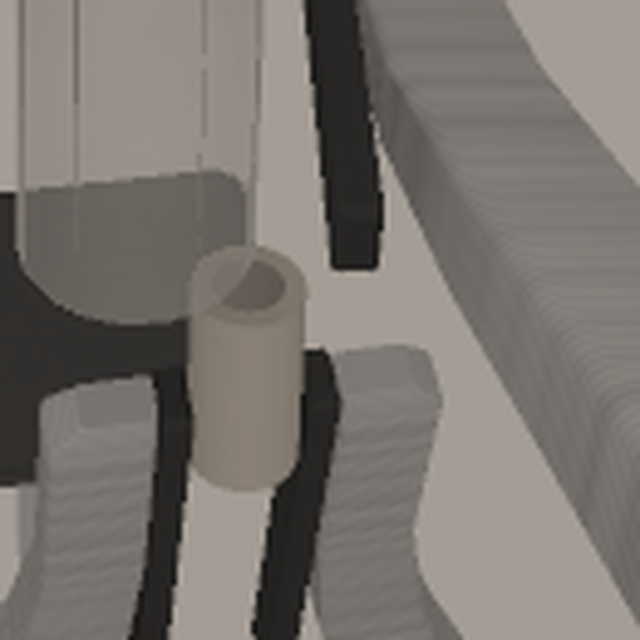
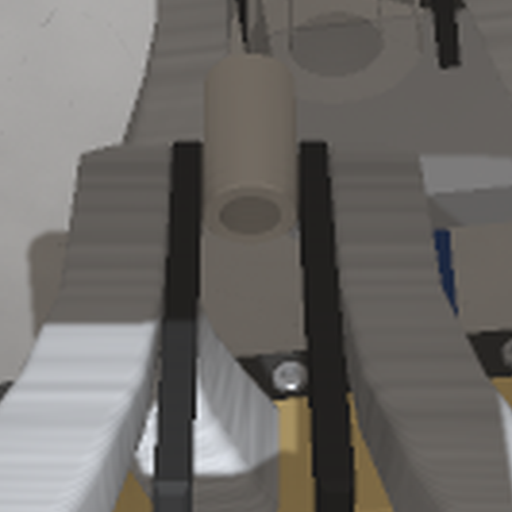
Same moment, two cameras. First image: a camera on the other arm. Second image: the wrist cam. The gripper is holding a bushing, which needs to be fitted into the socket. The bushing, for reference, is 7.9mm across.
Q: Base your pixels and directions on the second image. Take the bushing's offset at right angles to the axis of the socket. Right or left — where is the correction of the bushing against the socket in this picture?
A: Right
